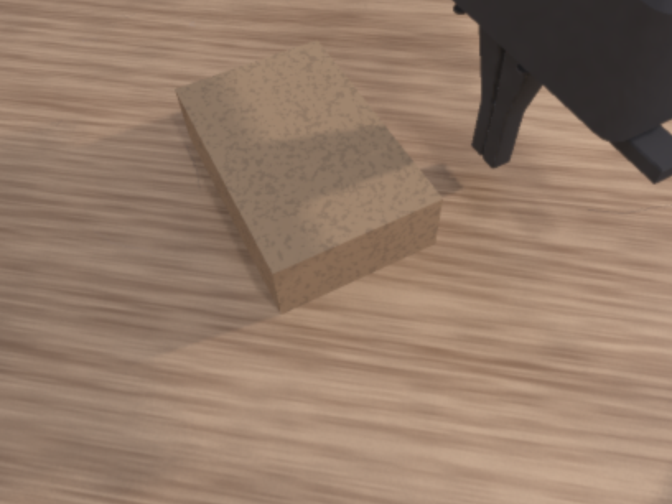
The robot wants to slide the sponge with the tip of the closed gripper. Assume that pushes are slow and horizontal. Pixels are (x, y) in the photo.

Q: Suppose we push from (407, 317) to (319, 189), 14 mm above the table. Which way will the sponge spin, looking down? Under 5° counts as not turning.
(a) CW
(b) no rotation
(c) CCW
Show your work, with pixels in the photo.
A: In the photo, it goes mostly up.
The center of mass is at (301, 164).
The push's line passes through the center of mass.
Pushing up, through the center of mass, slides it with almost no turn.
Answer: b
